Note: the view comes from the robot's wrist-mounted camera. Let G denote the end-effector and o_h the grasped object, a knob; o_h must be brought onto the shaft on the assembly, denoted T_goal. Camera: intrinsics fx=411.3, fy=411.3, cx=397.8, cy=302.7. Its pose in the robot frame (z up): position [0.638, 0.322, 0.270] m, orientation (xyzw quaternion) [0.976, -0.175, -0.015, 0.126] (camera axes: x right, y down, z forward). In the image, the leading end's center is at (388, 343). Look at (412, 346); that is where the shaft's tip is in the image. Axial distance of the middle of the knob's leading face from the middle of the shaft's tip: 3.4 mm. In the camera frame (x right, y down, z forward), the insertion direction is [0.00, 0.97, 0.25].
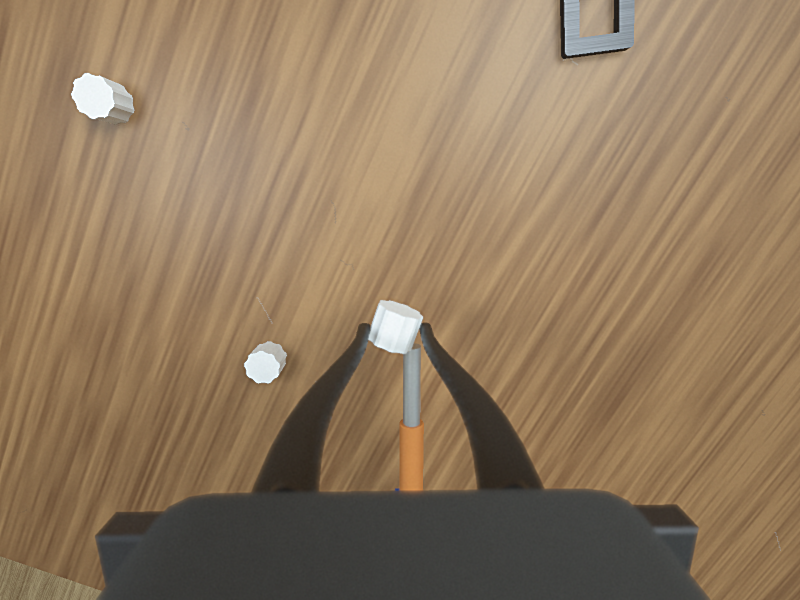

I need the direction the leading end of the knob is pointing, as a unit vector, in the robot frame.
[-0.63, -0.78, -0.01]
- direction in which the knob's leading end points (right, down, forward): [-0.32, 0.92, 0.24]
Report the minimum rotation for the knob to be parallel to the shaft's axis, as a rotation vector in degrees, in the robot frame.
[-1, 0, 19]
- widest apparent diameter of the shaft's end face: 18 px
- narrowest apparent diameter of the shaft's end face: 6 px
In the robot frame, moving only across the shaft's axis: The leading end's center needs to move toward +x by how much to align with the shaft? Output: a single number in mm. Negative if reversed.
+10
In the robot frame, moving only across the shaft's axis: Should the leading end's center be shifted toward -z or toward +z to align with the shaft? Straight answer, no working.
-z
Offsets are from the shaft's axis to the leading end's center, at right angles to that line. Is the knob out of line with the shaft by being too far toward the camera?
Yes
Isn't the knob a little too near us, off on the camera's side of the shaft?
Yes
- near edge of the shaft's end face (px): (412, 349)
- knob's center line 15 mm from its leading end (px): (399, 313)
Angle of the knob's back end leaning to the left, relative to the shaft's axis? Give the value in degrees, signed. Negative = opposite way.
-19
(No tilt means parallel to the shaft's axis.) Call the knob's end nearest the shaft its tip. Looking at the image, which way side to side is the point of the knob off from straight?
Left
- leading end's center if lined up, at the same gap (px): (412, 339)
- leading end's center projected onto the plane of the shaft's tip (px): (389, 350)
